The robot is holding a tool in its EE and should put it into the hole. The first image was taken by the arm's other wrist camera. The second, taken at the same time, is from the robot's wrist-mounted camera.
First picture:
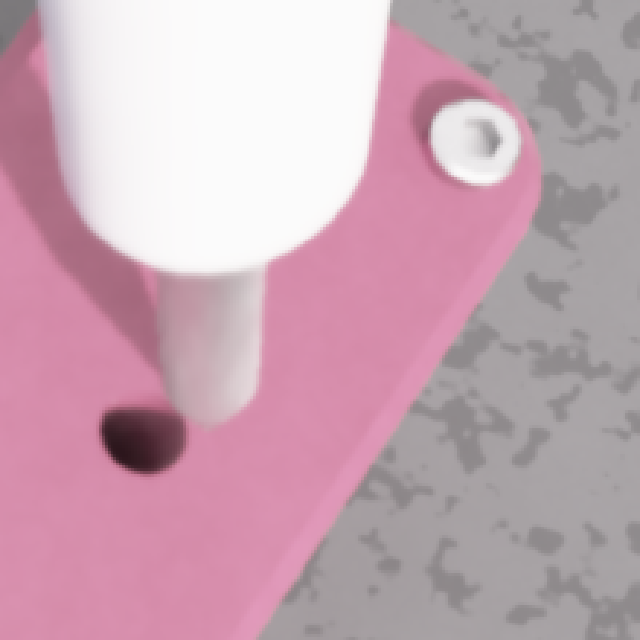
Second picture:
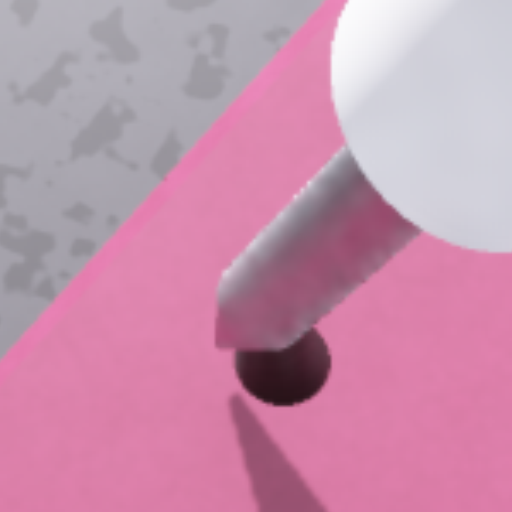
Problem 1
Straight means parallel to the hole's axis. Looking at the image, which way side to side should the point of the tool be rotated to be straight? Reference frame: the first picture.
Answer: Left
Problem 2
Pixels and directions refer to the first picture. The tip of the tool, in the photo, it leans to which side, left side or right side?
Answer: right
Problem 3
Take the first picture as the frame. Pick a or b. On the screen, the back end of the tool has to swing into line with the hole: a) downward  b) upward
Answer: a
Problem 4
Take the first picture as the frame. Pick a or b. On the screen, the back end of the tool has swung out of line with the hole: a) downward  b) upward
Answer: b
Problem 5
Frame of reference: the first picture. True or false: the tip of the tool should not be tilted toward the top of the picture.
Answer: False
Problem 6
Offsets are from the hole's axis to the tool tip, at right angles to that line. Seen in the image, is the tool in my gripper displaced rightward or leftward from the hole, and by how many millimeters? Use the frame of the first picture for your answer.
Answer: Rightward, 3.0 mm
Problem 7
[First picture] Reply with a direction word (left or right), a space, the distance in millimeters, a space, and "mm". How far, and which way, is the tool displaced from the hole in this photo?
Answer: right 3.0 mm
